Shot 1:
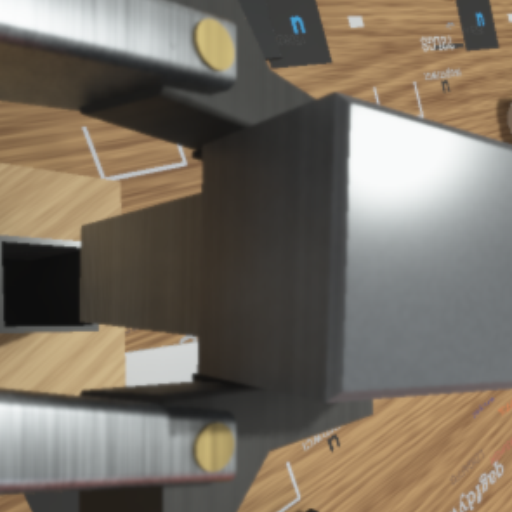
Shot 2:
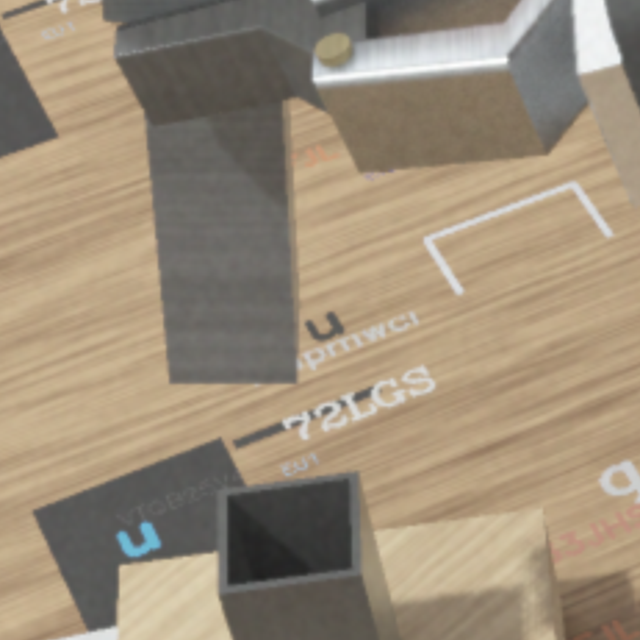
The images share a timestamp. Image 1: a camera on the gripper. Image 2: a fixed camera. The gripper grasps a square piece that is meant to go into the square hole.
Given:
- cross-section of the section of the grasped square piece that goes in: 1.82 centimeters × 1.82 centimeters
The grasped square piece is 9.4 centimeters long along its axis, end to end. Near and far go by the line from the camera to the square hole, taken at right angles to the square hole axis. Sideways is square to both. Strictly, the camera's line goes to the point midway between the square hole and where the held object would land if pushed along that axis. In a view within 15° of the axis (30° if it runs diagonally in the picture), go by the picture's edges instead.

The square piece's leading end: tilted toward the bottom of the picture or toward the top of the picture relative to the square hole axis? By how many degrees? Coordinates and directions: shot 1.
Up, 1°

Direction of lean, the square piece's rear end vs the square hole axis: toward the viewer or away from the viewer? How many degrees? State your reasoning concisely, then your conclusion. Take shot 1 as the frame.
Leading end at (131, 276)
50 mm back along its center line: (243, 271)
If it were straight, that would be at (287, 256)
The difference has a component of 43.1 px toward the viewer
At about 5.66 px/mm, that's 43.1 / 5.66 = 7.6 mm
Its rear end leans asin(7.6 / 50) = 9° that way, so its leading end points away from the viewer
=> Toward, 9°
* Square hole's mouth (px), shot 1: (49, 285)
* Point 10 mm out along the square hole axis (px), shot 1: (66, 283)
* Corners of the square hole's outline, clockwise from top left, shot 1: (1, 241), (90, 247), (93, 325), (4, 326)
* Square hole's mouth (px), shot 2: (289, 531)
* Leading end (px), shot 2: (235, 342)
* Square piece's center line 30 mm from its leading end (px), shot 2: (224, 181)
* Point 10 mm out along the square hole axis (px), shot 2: (276, 488)
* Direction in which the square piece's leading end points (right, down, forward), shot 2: [-0.11, 0.72, 0.68]
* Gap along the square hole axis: 41.2 mm
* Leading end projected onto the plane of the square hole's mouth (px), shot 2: (289, 529)
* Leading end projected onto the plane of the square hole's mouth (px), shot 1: (49, 287)

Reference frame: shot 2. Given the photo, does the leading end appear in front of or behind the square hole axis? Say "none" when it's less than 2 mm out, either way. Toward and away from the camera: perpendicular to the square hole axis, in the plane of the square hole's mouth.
none

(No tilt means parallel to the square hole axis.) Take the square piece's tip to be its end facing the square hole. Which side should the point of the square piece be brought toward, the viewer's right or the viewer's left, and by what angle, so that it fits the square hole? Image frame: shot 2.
The viewer's right, 9°

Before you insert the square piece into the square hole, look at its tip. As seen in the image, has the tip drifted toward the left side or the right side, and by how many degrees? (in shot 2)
The left side, 9 degrees
